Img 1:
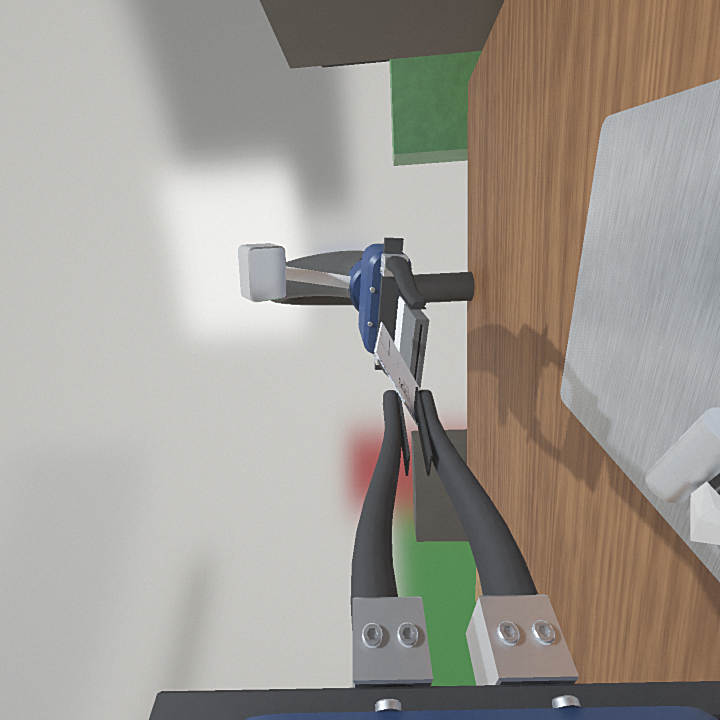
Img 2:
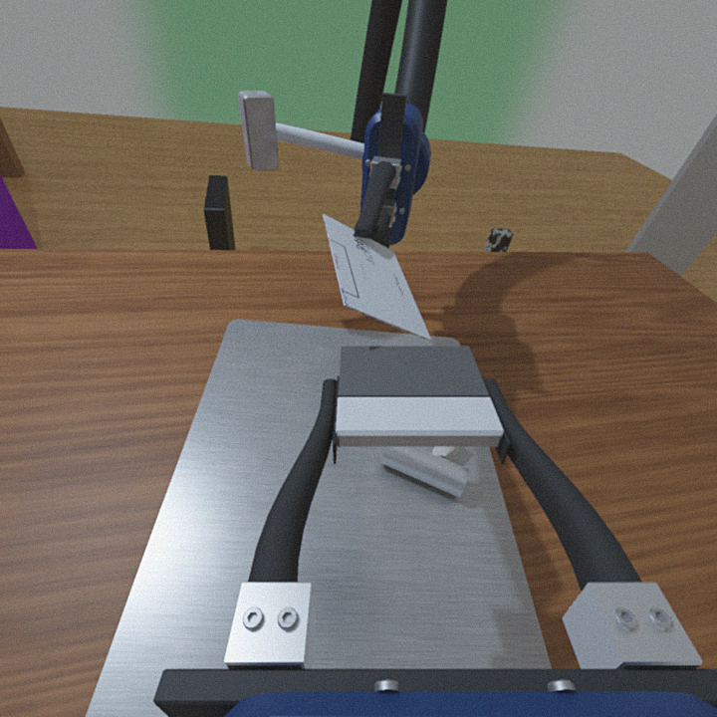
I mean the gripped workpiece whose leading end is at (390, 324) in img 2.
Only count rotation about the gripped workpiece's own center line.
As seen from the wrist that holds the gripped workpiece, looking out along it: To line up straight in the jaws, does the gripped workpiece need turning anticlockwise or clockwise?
clockwise

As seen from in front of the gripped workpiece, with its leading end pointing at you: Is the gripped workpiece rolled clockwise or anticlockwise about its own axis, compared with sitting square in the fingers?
clockwise

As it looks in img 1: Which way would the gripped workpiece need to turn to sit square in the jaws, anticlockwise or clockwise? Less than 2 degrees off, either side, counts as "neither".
clockwise

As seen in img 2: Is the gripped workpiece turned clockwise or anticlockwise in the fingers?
clockwise
